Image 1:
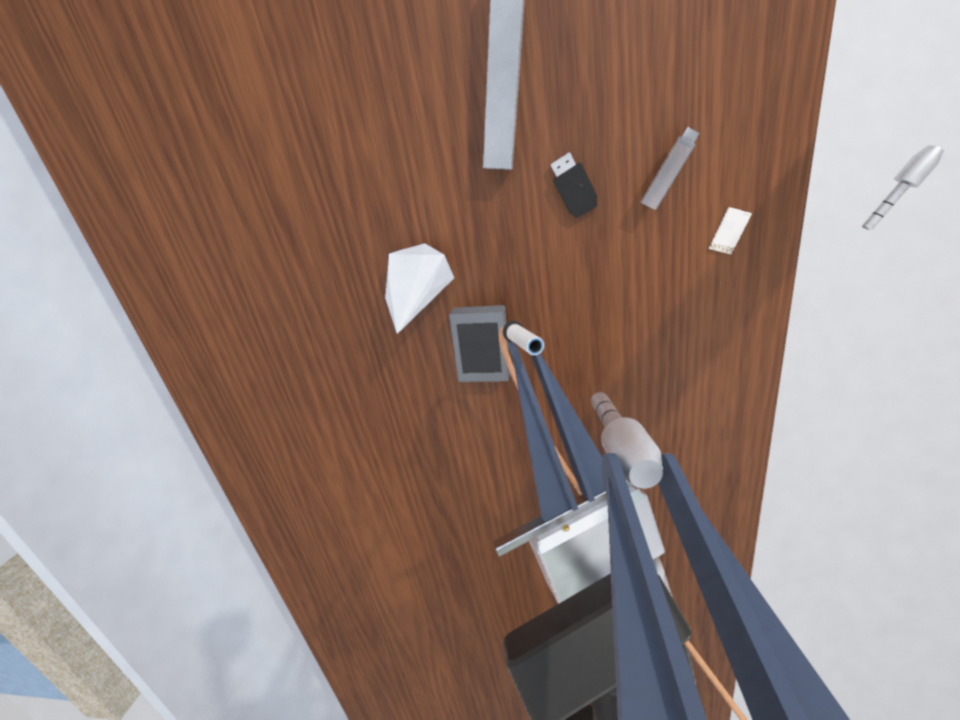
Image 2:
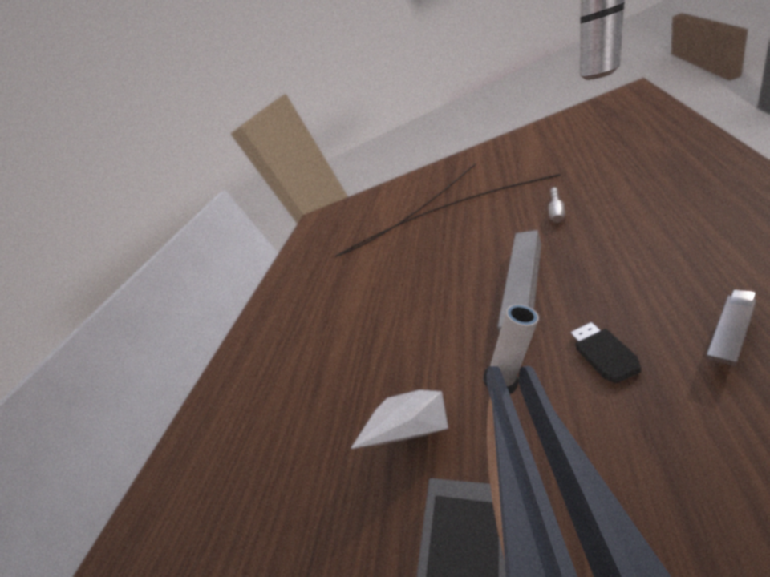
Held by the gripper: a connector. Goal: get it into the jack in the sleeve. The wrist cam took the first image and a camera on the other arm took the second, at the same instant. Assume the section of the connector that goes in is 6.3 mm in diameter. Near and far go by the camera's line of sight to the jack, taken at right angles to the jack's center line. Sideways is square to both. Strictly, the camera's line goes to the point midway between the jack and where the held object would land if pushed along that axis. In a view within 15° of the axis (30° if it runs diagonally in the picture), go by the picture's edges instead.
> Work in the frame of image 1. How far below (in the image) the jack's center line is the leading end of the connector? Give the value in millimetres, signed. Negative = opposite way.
3.6
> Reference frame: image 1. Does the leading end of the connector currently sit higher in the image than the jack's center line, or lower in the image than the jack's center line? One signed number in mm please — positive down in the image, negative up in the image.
3.6
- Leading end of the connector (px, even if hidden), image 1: [599, 399]
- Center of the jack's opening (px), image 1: [535, 346]
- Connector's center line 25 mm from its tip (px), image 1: [618, 429]
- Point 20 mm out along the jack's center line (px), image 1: [552, 357]
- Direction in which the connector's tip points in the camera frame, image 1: [0.02, -0.30, 0.95]
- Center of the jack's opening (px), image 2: [522, 314]
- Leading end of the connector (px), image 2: [599, 76]
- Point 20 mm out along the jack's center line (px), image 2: [540, 261]
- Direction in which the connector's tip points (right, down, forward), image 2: [0.29, 0.80, 0.53]
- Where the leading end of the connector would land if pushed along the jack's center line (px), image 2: [518, 321]
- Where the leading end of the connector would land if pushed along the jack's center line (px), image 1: [533, 353]
